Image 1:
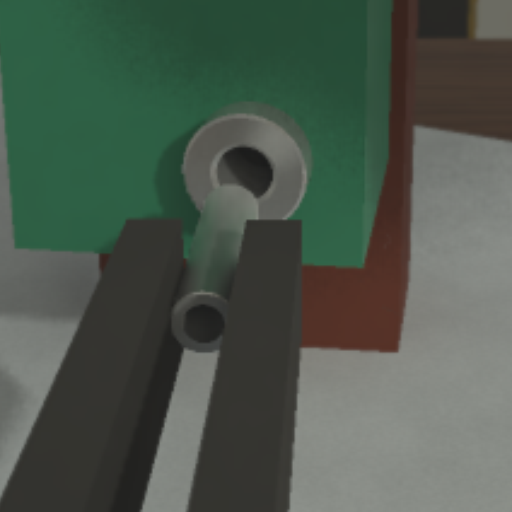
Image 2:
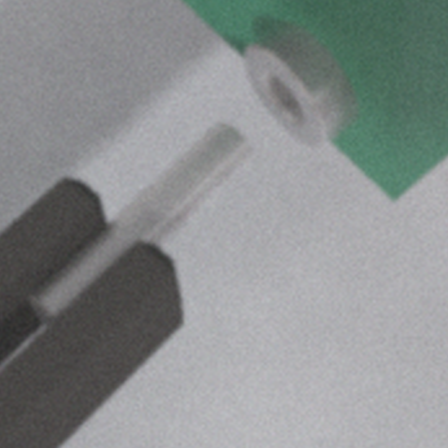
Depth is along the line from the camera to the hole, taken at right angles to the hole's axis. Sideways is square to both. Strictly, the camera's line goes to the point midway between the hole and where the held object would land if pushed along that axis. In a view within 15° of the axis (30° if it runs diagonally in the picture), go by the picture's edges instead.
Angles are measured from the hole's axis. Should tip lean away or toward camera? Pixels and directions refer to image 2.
toward
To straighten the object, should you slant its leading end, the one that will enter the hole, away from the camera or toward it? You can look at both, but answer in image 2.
toward
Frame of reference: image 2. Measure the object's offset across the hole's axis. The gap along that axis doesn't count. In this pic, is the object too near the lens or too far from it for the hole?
Too far
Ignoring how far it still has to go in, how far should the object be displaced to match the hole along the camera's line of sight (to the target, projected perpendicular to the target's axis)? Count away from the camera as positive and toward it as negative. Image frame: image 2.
-1.5 mm
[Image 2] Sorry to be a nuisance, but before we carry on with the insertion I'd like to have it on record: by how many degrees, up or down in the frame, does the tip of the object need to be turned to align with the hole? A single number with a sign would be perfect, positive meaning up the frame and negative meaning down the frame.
-5°
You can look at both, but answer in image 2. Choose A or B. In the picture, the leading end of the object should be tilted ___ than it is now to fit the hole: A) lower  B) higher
A
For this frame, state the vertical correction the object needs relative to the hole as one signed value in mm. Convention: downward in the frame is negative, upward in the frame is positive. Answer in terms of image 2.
+0.6 mm
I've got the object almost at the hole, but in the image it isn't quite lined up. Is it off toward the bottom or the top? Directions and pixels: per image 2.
bottom
